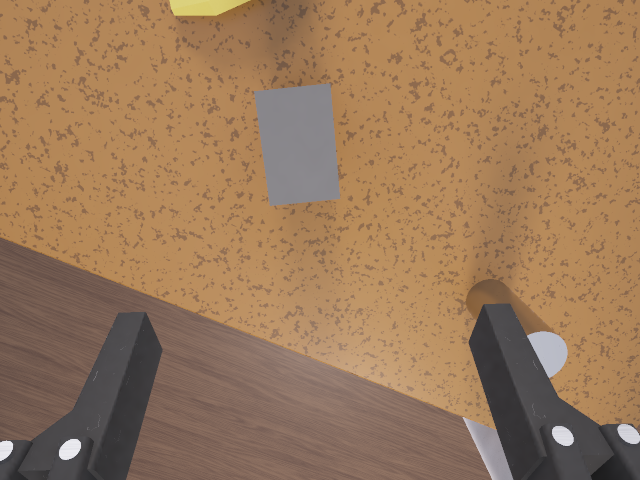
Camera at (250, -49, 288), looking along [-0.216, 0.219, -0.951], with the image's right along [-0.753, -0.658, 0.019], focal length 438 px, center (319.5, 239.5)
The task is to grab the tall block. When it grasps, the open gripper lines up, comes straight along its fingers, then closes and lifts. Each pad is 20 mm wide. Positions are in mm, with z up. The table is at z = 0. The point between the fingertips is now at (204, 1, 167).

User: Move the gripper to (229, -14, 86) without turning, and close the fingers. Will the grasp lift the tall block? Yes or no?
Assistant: Yes

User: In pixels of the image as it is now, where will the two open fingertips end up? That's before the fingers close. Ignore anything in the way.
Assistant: (188, 191) and (402, 187)

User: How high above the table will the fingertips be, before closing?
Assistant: 86 mm

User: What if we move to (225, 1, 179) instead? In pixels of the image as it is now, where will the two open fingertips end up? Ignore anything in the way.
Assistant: (76, 311) and (440, 303)

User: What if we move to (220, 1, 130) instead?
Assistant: (153, 259) and (413, 254)

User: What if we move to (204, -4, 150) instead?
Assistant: (179, 297) and (469, 291)

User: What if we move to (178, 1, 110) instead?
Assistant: (246, 300) and (468, 295)

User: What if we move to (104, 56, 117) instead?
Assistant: (295, 471) and (495, 465)

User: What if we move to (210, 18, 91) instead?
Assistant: (177, 267) and (385, 263)

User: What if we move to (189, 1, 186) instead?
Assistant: (176, 399) and (536, 390)
